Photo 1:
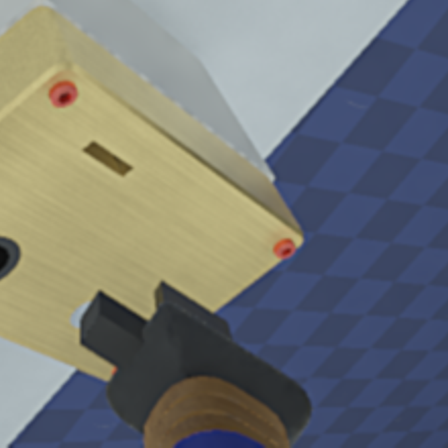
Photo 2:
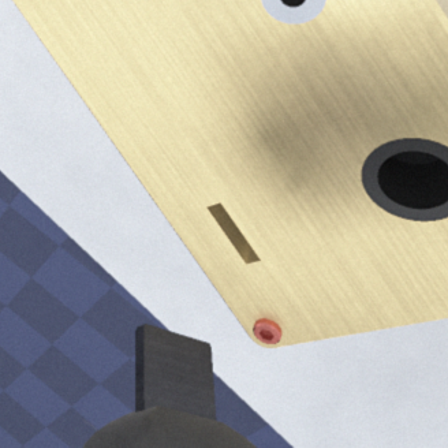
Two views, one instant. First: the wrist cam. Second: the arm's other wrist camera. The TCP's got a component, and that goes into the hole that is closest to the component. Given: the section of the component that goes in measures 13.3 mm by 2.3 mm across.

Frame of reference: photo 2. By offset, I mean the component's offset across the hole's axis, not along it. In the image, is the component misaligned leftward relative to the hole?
Yes

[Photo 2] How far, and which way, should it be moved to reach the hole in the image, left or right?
4 mm right

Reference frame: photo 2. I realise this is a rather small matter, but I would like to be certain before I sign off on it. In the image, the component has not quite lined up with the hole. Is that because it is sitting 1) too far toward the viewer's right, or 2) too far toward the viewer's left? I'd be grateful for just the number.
2

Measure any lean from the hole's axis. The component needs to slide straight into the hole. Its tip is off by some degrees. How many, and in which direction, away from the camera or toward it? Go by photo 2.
23 degrees, toward the camera.

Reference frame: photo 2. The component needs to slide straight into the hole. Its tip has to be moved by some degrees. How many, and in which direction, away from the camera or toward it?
23 degrees, away from the camera.

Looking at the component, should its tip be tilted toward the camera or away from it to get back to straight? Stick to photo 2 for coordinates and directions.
away

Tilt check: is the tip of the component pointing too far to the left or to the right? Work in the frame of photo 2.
left

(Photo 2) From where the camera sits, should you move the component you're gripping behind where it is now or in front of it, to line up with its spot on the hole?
Behind
